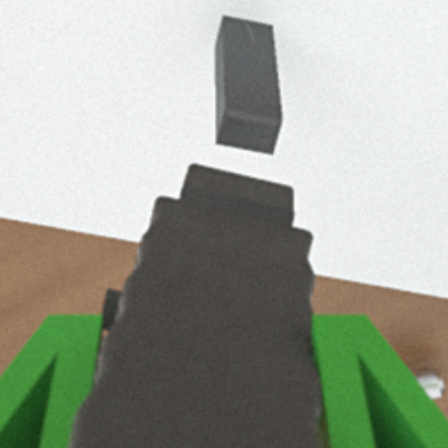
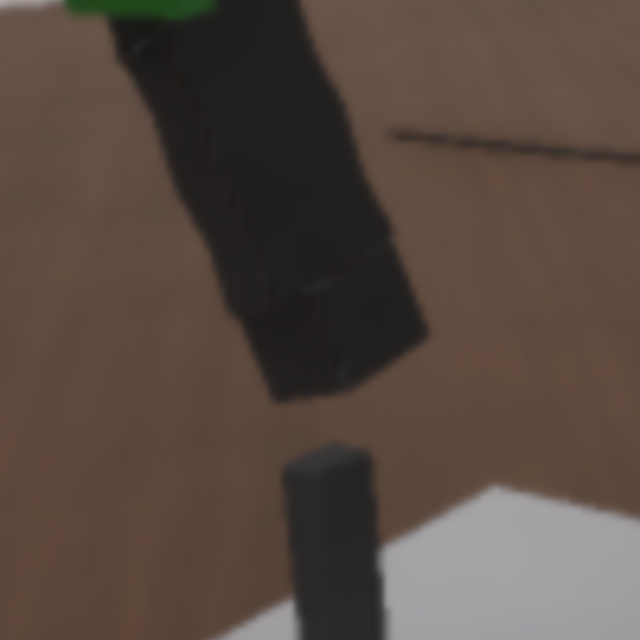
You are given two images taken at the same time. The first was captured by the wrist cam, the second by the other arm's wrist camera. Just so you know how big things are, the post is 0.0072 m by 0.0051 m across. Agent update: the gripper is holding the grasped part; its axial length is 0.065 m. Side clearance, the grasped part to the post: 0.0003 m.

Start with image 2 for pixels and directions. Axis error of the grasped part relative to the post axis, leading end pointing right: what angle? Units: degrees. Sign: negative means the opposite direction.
+16.9

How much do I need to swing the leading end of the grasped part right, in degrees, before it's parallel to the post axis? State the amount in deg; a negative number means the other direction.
-16.9

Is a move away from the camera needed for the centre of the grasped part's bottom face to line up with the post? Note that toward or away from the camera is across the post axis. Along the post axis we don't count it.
Yes

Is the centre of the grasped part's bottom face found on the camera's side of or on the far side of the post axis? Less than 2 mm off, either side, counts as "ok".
Camera's side

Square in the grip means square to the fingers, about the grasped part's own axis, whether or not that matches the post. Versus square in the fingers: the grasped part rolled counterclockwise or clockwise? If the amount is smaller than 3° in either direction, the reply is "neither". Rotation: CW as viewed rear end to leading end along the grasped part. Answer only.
Clockwise

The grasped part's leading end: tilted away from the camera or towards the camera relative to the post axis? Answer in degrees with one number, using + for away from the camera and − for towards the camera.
-5.7

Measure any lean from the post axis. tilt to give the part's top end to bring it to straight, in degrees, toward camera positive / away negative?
+5.7°
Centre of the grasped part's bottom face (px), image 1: (232, 216)
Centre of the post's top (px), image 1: (249, 135)
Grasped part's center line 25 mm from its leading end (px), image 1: (220, 296)
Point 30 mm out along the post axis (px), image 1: (258, 295)
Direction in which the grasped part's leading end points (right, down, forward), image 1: [0.07, -0.15, 0.99]
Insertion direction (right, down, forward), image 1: [0.00, -0.44, 0.90]
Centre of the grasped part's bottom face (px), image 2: (353, 370)
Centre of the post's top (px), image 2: (326, 455)
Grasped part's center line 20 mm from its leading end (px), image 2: (268, 164)
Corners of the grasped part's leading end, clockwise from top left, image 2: (270, 405), (355, 348), (435, 335), (350, 393)
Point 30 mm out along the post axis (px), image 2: (297, 140)
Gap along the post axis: 9.6 mm
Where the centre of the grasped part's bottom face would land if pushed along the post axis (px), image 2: (362, 469)
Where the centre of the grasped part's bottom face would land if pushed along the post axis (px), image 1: (230, 170)
